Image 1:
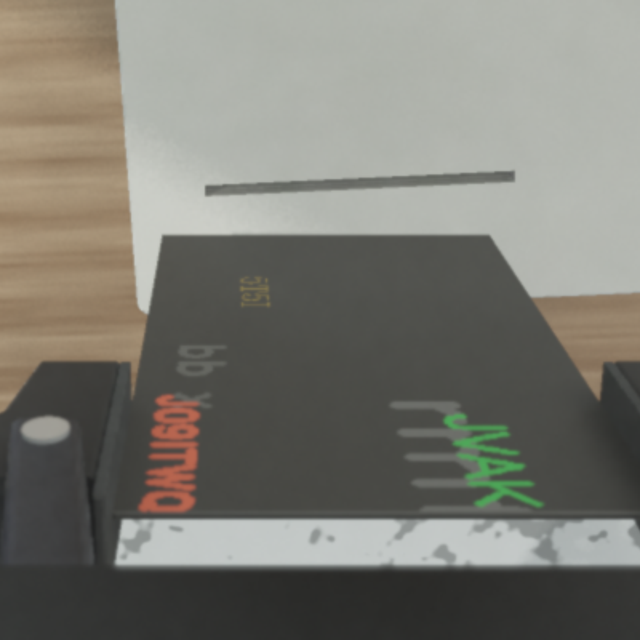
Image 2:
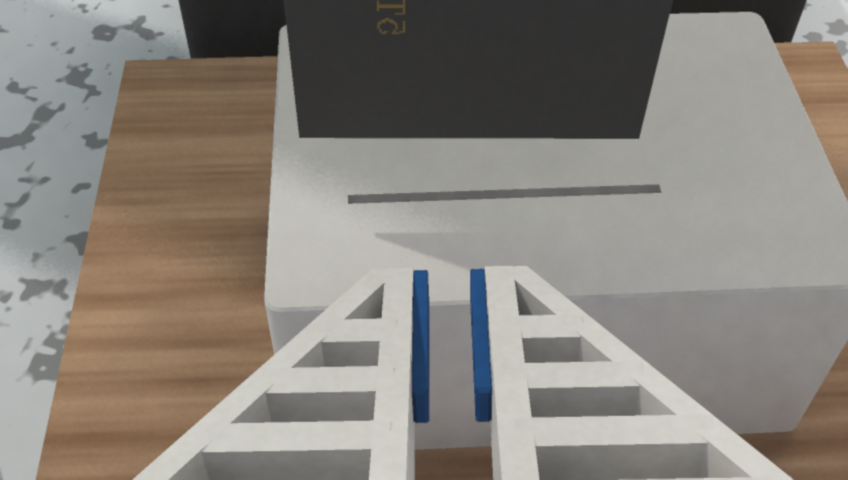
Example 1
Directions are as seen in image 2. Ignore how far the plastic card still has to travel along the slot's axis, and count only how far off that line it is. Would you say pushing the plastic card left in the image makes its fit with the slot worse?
Yes
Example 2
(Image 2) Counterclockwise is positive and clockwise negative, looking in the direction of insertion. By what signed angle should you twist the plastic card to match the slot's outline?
+3°
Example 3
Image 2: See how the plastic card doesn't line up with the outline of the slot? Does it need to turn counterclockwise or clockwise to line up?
counterclockwise
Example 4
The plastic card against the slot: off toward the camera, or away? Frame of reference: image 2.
toward the camera
